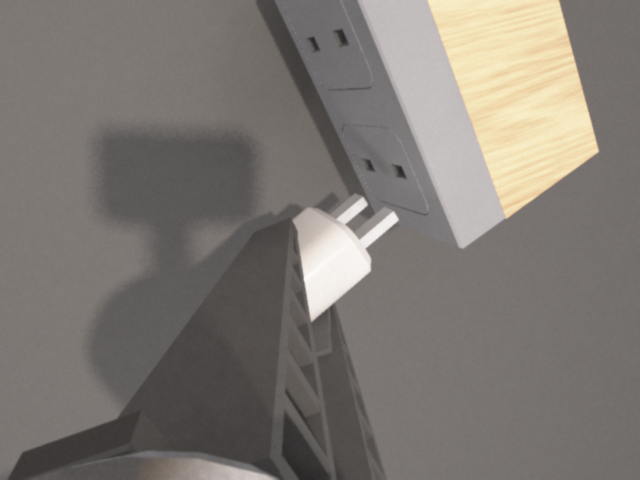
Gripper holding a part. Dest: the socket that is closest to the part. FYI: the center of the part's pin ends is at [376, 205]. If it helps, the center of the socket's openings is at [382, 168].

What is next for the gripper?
Swing the part's back end 6 degrees up in the image and 5 degrees toward the camera, pivoting on its tip. Twist it 4 degrees counterclockwise, as seen from its back end. Move the part 10.0 mm up in the image and 3.3 mm toward the camera. Then push it straight in.
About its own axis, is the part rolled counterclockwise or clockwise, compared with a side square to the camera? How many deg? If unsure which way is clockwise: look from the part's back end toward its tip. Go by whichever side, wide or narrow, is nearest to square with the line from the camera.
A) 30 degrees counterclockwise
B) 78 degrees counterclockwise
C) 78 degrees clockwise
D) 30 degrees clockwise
D
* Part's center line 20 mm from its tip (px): [335, 240]
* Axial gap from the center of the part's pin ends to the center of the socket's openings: 8.5 mm
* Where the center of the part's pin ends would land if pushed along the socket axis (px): [394, 193]
